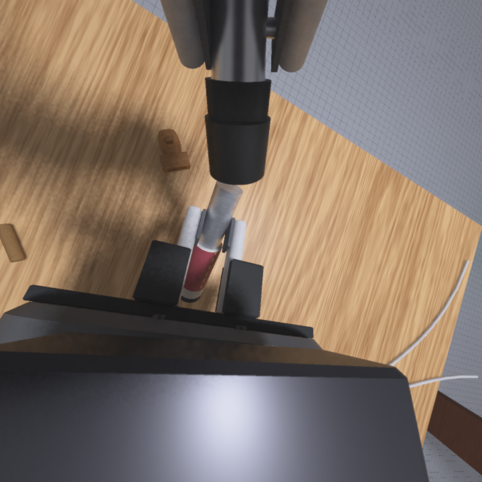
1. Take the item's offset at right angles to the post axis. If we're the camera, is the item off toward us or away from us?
toward us
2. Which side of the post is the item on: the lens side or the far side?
the lens side
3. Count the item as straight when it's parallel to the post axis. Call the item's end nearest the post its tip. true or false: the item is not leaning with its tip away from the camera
false
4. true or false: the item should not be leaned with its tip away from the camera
true
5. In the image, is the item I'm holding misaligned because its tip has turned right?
Yes
